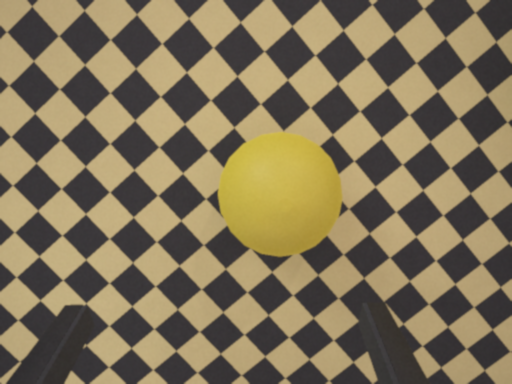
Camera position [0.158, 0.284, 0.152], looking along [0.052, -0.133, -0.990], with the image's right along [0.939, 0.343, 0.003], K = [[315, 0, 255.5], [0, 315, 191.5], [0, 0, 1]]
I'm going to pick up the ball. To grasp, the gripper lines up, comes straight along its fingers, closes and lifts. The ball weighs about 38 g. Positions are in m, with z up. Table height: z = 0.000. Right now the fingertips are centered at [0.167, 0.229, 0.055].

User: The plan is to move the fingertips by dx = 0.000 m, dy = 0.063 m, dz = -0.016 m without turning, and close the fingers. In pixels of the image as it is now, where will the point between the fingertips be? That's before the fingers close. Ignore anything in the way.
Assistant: [288, 133]

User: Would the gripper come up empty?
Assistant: Yes.

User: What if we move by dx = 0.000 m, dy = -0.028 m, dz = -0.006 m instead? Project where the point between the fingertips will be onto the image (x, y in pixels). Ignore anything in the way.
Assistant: [201, 373]

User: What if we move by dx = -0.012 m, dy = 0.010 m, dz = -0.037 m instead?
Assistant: [214, 240]
